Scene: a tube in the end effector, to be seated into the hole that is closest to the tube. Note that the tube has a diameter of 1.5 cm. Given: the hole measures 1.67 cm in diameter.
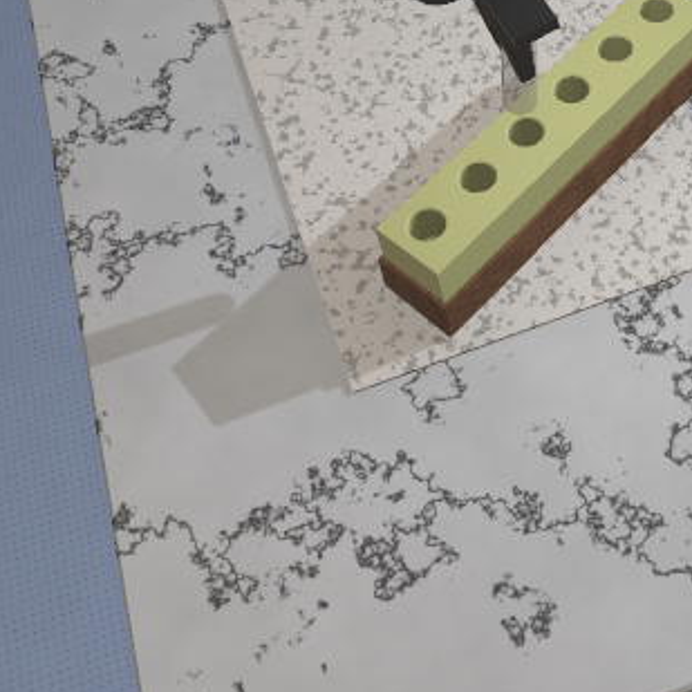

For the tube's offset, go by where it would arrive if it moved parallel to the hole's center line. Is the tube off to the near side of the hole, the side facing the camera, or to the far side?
near
